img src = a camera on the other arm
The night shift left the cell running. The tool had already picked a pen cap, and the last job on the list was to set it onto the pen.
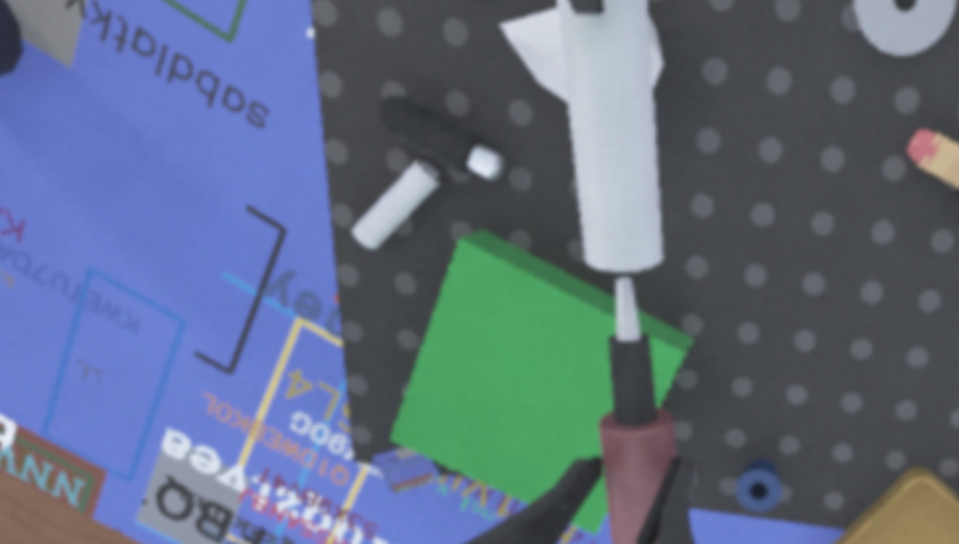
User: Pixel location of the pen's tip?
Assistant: [623, 279]
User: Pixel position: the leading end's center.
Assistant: [624, 260]
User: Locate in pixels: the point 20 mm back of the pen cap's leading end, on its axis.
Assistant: [613, 135]
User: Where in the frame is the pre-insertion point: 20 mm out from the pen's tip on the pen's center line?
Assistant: [613, 164]
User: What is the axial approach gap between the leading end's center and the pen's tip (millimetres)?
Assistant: 5
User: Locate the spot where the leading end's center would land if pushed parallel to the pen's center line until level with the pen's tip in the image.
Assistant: [627, 291]
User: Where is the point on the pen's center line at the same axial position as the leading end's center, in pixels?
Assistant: [621, 249]
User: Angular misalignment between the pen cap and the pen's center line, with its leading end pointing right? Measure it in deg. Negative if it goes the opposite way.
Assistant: 0
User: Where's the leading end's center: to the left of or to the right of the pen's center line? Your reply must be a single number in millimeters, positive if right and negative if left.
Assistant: 0
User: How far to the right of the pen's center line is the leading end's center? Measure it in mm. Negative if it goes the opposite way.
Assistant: 0
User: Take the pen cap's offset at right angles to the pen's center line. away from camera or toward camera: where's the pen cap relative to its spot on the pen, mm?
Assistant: toward camera, 10 mm
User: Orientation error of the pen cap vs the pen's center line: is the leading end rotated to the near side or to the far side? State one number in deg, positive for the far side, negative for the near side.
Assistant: 5
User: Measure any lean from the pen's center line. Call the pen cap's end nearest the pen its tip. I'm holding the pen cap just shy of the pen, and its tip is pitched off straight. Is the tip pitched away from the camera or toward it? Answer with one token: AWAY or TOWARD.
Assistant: AWAY
